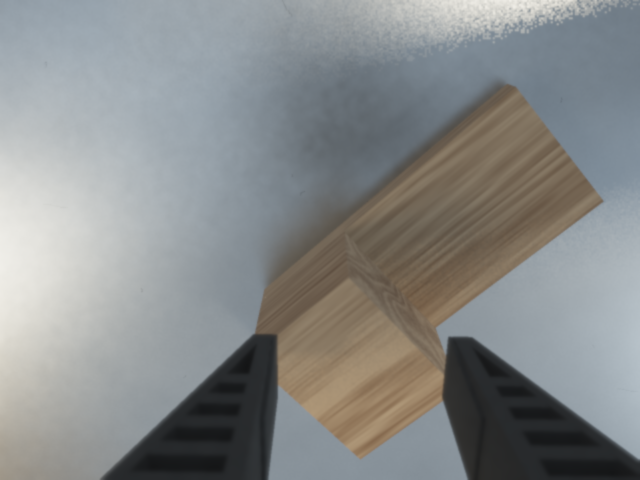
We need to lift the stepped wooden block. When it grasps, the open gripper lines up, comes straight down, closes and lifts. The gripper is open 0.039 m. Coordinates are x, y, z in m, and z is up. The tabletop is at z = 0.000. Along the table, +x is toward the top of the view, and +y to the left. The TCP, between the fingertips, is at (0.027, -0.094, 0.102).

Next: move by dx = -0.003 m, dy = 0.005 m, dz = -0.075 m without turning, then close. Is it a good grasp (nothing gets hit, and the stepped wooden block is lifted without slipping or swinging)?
No

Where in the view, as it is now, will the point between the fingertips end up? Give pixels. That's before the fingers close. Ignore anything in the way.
(335, 255)
